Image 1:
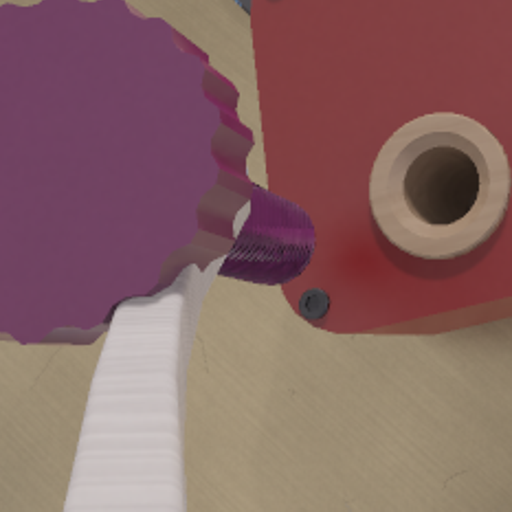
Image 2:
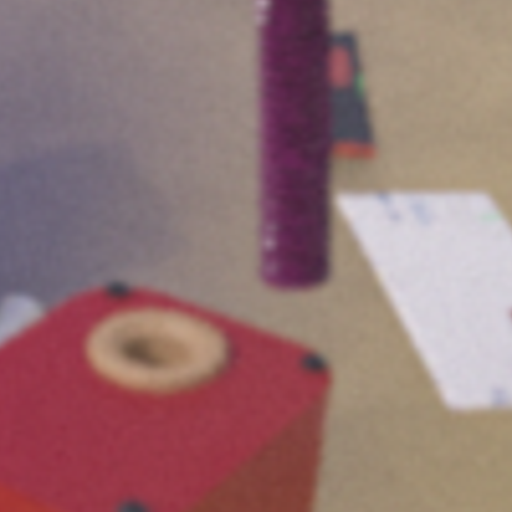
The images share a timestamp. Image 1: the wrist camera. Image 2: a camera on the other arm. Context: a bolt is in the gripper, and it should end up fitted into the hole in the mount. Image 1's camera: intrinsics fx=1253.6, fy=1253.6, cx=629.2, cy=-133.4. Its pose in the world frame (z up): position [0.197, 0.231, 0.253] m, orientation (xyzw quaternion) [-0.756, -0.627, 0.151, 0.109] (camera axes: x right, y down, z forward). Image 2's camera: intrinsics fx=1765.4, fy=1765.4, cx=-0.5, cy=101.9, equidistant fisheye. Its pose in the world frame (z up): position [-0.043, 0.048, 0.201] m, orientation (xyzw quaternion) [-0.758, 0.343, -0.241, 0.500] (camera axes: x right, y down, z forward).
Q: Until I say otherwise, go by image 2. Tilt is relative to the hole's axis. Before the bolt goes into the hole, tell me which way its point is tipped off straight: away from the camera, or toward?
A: Toward

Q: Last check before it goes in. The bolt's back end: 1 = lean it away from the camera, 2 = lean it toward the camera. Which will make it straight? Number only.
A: 2

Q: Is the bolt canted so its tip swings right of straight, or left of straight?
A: Right

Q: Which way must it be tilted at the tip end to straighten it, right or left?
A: left

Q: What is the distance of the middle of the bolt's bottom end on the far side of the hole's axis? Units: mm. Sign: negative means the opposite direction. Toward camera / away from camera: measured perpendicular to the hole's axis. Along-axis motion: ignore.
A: -5

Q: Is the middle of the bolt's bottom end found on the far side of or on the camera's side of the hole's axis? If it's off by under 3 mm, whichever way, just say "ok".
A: camera's side

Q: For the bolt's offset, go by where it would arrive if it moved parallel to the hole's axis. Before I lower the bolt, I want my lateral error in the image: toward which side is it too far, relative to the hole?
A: The right.

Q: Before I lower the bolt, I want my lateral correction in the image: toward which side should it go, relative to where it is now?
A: The left.
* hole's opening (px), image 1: [438, 183]
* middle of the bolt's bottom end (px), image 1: [275, 242]
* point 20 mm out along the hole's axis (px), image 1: [405, 167]
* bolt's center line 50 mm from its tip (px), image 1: [162, 201]
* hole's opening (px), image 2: [158, 342]
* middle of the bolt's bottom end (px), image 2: [295, 277]
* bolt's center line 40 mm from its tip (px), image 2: [293, 31]
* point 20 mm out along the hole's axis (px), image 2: [166, 234]
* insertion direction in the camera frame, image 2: [-0.02, 0.92, 0.38]
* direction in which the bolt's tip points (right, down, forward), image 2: [0.06, 0.95, 0.30]
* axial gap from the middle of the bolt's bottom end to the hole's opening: 17 mm
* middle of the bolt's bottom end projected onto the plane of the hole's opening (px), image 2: [285, 369]
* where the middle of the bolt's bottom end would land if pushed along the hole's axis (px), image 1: [313, 251]

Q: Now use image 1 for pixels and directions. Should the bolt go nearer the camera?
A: Yes

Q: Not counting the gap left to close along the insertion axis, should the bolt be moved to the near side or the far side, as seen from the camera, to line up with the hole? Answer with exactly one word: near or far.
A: near

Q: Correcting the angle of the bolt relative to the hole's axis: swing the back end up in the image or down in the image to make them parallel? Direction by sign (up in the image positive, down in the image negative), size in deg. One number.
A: -3
